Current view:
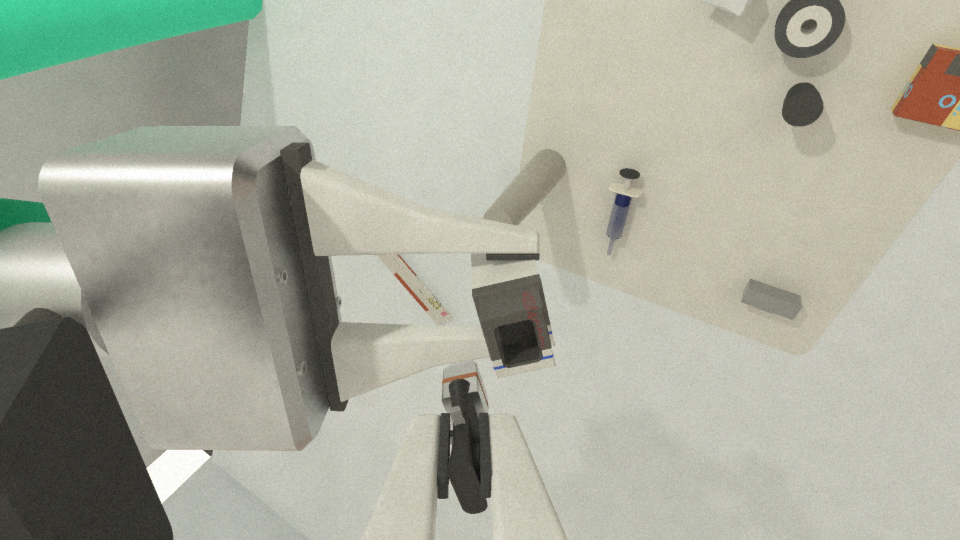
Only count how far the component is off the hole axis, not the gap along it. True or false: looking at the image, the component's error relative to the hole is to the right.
False
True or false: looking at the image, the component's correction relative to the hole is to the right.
True
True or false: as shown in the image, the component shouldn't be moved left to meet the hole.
True
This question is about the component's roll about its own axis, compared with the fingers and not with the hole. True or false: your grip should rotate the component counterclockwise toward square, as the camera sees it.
False
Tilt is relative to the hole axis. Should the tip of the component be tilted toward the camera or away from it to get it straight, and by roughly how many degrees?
Away from the camera, 3°
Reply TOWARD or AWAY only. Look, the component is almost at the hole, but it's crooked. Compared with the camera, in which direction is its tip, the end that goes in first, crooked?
TOWARD
